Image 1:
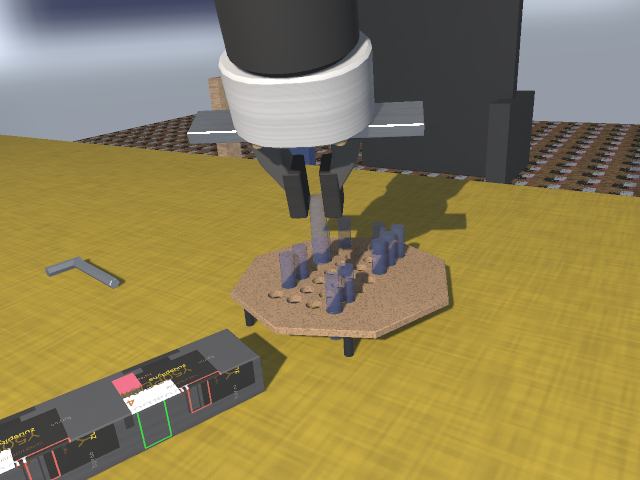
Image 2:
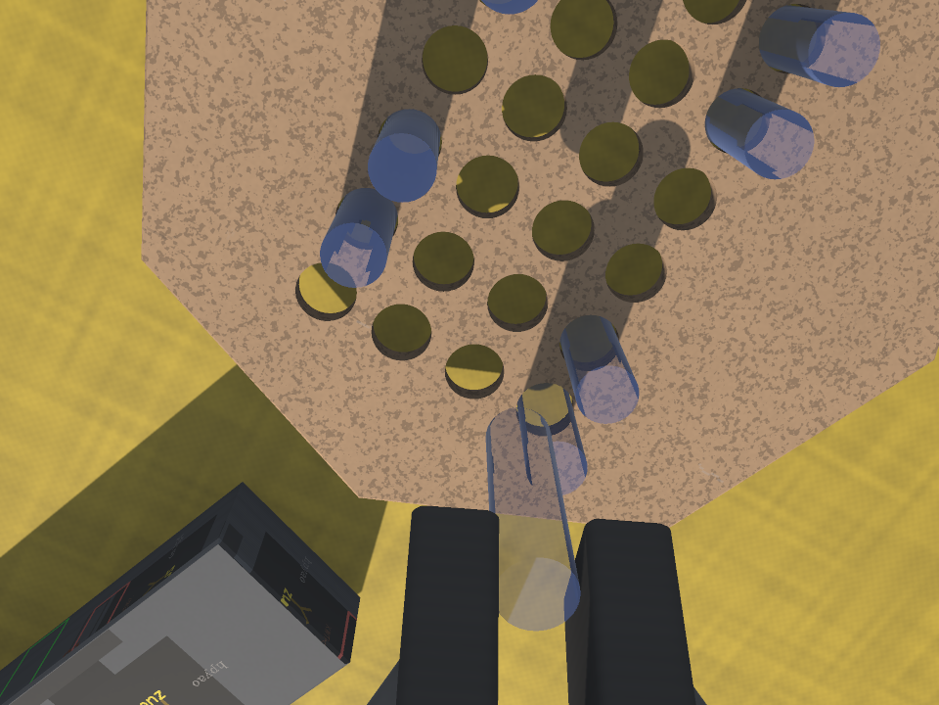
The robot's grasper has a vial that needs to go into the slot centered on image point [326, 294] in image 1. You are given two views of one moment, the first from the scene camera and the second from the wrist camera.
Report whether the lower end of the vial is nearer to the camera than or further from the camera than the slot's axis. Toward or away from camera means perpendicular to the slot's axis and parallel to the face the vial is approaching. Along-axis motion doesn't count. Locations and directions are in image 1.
Nearer

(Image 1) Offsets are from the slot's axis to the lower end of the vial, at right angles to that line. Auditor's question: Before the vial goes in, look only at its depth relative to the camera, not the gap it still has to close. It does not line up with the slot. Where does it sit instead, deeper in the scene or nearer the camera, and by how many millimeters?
Nearer the camera, 10.0 mm

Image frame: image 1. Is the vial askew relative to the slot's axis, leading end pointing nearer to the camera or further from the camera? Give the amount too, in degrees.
0 deg
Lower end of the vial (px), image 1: (321, 261)
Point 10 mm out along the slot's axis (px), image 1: (325, 278)
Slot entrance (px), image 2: (517, 303)
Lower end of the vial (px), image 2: (517, 434)
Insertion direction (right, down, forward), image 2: [-0.01, -0.36, 0.93]
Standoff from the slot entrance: 24.5 mm
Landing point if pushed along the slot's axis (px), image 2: (509, 365)
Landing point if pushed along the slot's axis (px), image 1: (324, 303)

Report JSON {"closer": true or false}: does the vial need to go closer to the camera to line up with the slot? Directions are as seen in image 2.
{"closer": true}
